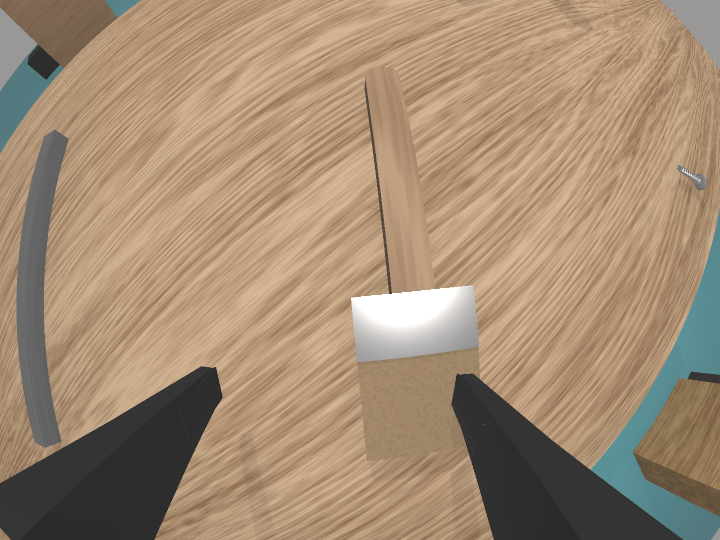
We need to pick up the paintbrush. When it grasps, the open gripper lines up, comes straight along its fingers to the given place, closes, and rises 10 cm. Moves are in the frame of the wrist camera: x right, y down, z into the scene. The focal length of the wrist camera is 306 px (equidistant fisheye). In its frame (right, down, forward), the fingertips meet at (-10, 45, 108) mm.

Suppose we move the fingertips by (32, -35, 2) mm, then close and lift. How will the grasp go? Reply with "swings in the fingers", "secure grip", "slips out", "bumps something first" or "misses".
misses

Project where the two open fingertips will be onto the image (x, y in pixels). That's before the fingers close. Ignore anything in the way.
(295, 298) and (529, 297)
